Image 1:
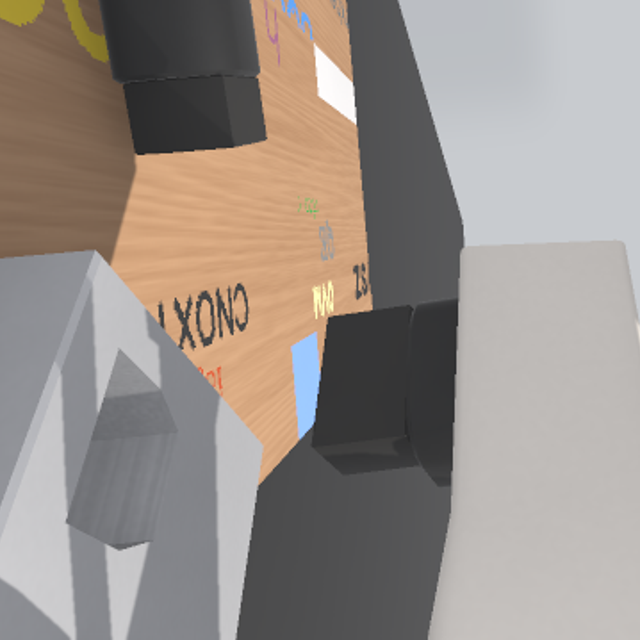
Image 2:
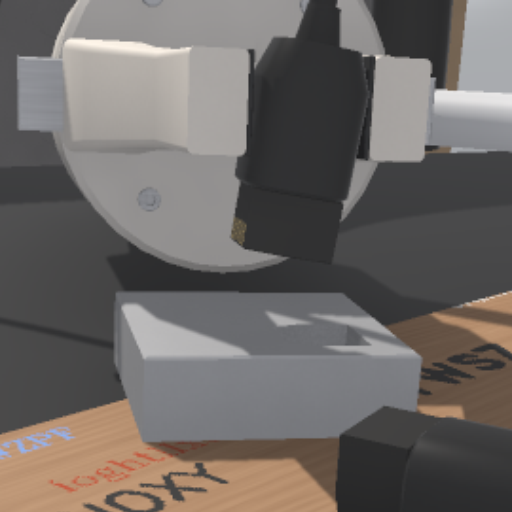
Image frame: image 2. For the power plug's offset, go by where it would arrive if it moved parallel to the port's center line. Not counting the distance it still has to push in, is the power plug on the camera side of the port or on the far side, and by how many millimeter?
On the camera side, 10.9 mm.
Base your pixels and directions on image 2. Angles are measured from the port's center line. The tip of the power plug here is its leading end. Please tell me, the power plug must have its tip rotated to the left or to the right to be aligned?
To the right.
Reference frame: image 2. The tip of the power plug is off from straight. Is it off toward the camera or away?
toward
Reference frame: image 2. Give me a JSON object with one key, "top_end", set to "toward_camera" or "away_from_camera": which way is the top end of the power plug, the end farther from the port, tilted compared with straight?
{"top_end": "away_from_camera"}
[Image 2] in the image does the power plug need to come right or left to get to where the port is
right
